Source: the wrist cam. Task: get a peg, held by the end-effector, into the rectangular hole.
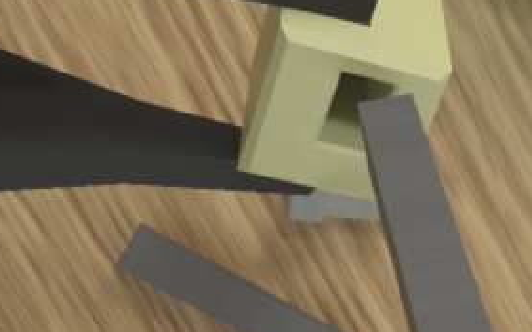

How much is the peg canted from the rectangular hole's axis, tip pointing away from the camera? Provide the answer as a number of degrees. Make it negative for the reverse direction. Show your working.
If it were straight, the peg would be seen about 34° from end-on
It's seen about 36° from end-on
Its back end leans 36 - 34 = 2° away from the camera, so its tip points towards the camera
So: -2
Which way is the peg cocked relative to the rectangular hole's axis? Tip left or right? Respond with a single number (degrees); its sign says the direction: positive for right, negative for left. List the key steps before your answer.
Tip at [390, 134]
30 mm back along its center line: [422, 243]
If it were straight, that would be at [396, 243]
The difference has a component of 25.7 px right
At about 6.56 px/mm, that's 25.7 / 6.56 = 3.9 mm
Its back end leans asin(3.9 / 30) = 7° that way, so its tip points left
So: -7
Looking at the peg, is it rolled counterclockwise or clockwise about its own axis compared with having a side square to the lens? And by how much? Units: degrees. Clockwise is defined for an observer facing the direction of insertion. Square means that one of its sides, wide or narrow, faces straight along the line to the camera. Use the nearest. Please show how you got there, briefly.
Across its tip, its midline runs from [363, 139] to [416, 129]
Square to the camera, that would run from [364, 141] to [416, 126]
So it's rolled about 7° clockwise
So: 7° clockwise
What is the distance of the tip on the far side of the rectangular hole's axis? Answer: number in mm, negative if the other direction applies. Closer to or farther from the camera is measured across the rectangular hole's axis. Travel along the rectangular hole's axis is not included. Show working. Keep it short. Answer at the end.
Tip at [390, 134], rectangular hole at [355, 115]
Gap along the axis ≈ 12.6 mm
Pushed straight in, it lands at [387, 95]
Its miss has a component of 18.8 px towards the camera
Scale that way ≈ 4.63 px/mm
Offset = 18.8 / 4.63 = 4.1 mm
So: -4.1
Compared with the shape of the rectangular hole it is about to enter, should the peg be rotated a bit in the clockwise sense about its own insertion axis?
Yes
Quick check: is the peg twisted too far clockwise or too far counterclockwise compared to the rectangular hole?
counterclockwise
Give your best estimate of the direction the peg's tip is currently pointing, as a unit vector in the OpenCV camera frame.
[-0.24, -0.60, 0.76]
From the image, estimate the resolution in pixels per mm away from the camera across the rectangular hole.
4.6
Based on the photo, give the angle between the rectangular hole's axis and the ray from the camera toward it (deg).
33
